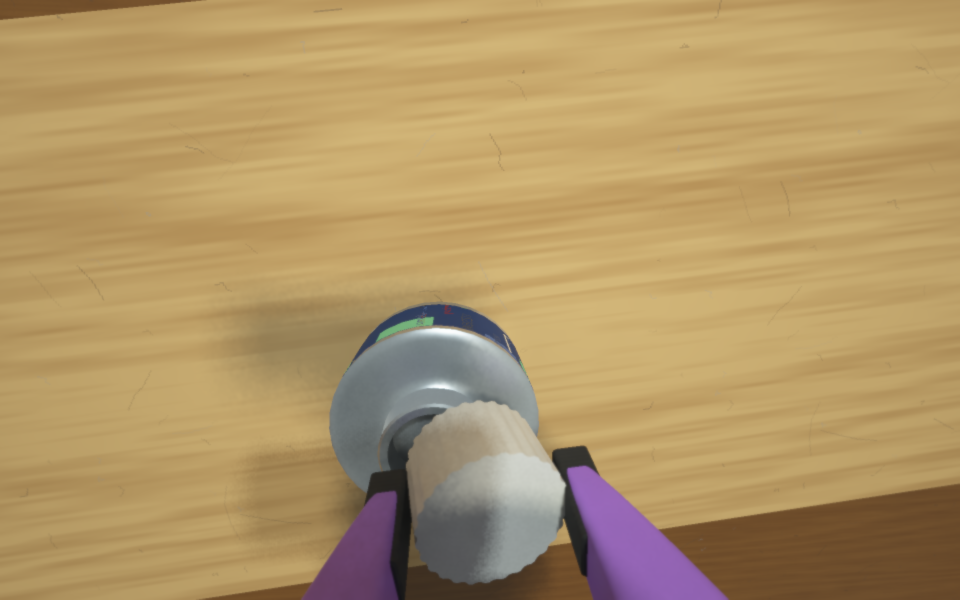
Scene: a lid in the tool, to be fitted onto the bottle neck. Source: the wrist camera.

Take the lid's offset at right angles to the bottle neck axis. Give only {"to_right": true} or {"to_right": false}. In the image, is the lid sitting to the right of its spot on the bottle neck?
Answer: {"to_right": true}
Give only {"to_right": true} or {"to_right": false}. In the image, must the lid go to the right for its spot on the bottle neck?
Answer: {"to_right": false}
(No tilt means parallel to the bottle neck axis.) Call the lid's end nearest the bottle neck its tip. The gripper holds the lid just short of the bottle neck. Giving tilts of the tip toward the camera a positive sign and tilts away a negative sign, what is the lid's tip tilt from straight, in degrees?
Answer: +2°
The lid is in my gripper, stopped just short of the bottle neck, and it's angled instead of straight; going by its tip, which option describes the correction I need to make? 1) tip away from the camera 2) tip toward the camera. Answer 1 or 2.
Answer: 1
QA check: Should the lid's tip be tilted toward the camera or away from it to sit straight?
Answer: The tip should be tilted 2° away from the camera.
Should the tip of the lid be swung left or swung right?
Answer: It should be swung right.
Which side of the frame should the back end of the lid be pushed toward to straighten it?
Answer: Left
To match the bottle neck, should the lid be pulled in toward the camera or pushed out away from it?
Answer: Pushed out
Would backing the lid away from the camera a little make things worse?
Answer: No
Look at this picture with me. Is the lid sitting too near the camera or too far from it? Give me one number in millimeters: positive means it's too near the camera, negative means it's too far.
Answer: +1.1 mm
